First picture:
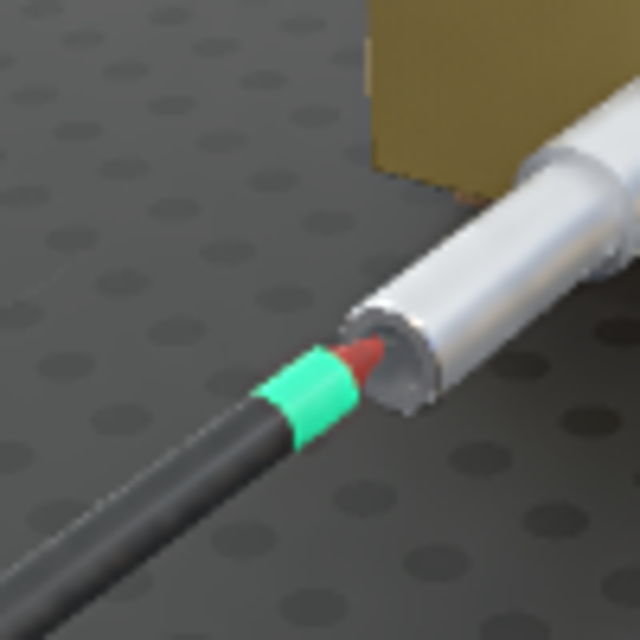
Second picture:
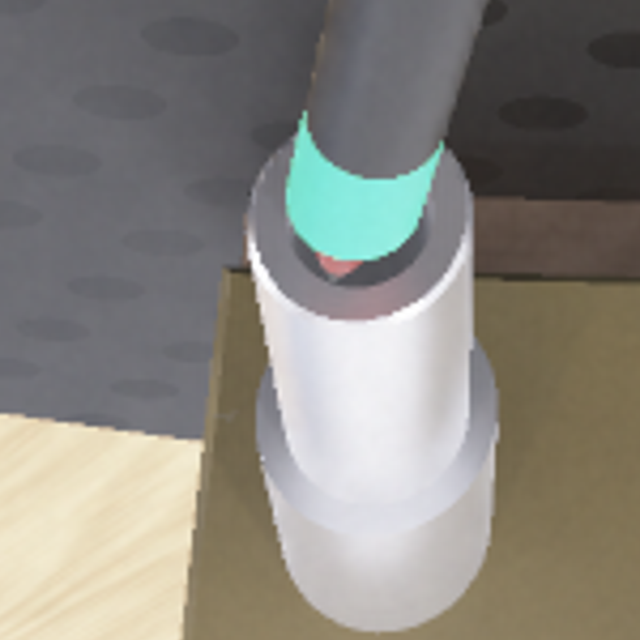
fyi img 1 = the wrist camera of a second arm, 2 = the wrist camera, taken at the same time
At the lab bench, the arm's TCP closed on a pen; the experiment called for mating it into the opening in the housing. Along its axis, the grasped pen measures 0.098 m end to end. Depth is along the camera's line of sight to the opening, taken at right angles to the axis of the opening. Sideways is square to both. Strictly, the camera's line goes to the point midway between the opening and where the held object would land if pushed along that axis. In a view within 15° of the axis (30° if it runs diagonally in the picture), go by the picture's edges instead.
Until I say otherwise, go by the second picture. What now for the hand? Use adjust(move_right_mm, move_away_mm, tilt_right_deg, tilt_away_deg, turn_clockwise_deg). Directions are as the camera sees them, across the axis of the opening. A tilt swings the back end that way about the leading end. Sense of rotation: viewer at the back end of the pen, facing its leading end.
adjust(1.8, 3.5, -9, -5, 0)
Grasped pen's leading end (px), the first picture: [392, 334]
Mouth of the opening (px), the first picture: [389, 358]
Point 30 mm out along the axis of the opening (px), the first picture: [225, 489]
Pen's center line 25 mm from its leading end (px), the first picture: [231, 453]
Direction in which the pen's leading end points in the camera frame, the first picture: [0.66, -0.52, 0.53]
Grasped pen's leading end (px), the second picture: [333, 274]
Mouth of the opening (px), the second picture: [360, 216]
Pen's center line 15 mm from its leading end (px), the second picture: [366, 152]
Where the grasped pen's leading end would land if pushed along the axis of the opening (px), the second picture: [334, 280]
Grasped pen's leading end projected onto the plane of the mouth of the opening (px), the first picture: [397, 331]
